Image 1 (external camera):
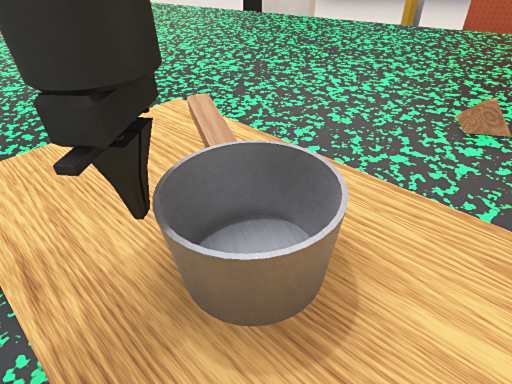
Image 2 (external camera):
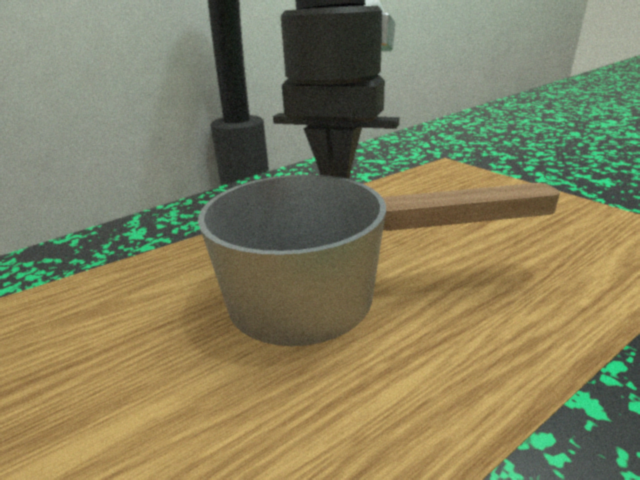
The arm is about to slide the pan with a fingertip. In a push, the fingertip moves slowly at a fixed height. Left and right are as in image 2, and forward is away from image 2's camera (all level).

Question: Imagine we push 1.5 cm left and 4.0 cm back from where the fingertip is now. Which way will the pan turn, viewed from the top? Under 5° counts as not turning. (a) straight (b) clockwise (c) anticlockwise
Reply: a
